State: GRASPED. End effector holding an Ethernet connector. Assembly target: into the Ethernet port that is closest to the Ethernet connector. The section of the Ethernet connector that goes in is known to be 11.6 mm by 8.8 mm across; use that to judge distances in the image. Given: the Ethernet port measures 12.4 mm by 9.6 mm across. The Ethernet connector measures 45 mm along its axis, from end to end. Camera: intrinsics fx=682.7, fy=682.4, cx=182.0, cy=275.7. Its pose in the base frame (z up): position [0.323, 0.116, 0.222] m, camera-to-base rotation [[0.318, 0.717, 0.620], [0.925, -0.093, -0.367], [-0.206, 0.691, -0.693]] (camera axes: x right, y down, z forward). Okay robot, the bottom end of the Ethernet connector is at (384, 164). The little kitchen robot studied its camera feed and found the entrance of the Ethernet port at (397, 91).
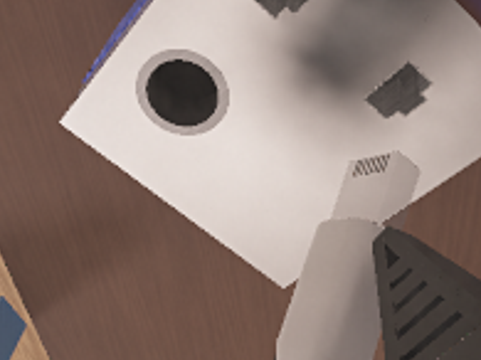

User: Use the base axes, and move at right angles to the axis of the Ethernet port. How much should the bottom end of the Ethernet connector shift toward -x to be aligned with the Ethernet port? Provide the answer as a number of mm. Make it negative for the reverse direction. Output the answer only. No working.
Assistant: -4
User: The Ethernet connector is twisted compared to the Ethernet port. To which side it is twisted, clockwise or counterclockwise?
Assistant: Clockwise
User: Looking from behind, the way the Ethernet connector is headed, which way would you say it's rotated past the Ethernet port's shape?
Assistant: Clockwise.
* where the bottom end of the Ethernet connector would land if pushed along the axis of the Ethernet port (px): (384, 78)
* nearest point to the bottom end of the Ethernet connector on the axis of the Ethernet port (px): (399, 178)
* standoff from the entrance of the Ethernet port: 33 mm
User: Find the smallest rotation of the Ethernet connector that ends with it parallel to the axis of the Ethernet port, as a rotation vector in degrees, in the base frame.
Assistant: [-19, -22, 0]
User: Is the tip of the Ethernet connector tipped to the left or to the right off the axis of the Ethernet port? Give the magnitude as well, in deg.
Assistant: right, 16°
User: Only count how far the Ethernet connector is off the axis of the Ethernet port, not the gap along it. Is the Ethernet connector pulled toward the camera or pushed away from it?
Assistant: pulled
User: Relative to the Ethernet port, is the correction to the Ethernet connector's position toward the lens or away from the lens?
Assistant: Away from the lens
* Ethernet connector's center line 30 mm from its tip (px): (336, 311)
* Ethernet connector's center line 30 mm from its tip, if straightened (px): (384, 275)
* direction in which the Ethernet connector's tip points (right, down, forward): [0.36, -0.90, 0.26]
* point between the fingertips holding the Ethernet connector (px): (340, 291)
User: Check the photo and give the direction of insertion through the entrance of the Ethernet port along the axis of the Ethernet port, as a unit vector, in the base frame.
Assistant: [0.00, 0.00, -1.00]
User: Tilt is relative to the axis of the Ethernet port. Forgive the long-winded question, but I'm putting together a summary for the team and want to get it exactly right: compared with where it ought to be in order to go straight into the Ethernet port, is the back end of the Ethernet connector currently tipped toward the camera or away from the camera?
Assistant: Away
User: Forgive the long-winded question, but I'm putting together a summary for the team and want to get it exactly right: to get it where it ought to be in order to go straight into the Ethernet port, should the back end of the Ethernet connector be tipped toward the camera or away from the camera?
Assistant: Toward
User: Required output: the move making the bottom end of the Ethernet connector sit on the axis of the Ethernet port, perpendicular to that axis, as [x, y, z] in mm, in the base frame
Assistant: [3.7, 2.2, 0.0]
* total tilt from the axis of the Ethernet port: 29°
